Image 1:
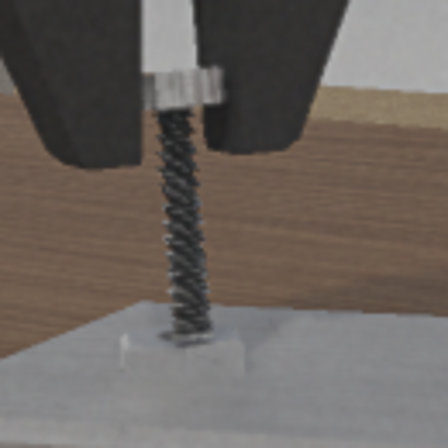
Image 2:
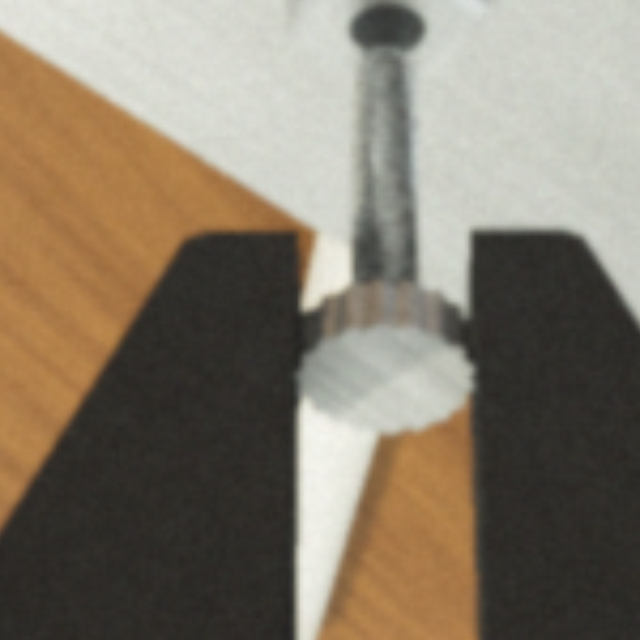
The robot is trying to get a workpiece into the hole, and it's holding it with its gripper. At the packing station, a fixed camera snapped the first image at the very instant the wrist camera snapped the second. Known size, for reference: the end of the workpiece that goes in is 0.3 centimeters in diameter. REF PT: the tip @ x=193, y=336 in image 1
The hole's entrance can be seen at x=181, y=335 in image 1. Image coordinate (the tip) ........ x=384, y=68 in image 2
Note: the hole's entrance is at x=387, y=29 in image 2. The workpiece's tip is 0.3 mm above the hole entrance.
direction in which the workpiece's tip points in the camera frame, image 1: [0.09, 1.00, -0.04]
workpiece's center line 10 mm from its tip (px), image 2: x=385, y=231
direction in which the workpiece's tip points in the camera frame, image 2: [-0.02, -0.76, 0.65]
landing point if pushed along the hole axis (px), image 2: x=384, y=63
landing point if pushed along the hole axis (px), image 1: x=193, y=341
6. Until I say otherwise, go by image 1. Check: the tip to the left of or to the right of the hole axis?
right
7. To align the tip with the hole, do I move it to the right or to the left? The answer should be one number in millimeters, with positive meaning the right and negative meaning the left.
-0.8
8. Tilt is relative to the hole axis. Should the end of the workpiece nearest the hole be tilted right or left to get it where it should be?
left
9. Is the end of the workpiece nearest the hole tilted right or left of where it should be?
right
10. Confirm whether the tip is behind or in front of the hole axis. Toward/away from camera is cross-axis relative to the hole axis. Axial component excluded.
in front
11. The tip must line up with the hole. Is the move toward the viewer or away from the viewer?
away
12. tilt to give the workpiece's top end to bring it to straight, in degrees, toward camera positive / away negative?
+6°
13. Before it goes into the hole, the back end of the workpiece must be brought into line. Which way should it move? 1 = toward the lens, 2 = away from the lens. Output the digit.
1
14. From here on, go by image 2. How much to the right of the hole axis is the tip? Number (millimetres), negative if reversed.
-0.1
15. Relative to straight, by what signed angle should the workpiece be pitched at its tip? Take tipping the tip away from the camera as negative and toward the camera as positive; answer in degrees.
+7°
